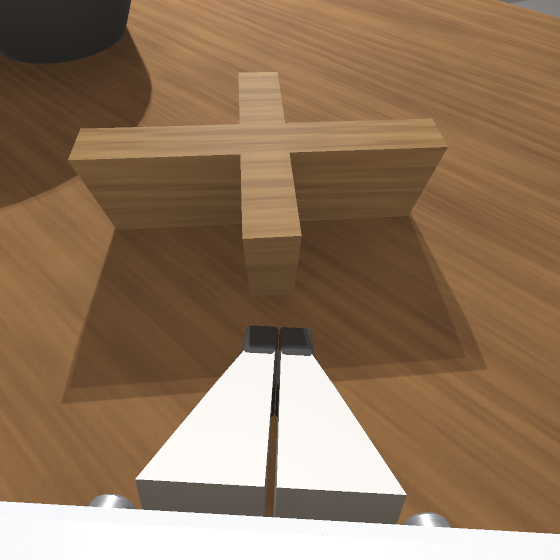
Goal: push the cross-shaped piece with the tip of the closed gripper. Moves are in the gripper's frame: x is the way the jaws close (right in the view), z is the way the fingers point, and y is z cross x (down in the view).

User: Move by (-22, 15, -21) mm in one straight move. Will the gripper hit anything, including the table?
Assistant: No

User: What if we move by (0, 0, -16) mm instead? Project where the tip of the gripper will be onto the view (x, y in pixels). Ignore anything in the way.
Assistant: (276, 381)
